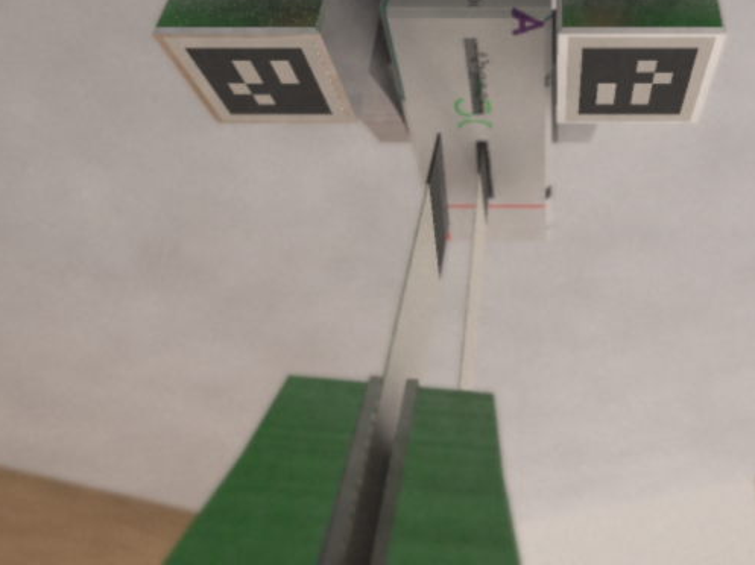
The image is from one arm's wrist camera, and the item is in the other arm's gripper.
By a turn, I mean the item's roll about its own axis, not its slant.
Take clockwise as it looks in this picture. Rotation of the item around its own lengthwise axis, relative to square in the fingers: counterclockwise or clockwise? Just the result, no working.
Counterclockwise
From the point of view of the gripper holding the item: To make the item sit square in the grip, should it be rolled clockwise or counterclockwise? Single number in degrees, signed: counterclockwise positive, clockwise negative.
-9
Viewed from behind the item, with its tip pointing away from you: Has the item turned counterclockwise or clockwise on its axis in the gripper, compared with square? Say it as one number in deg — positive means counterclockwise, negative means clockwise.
+9
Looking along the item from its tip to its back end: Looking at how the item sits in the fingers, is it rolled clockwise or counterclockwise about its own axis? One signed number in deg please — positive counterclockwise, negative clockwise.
-9
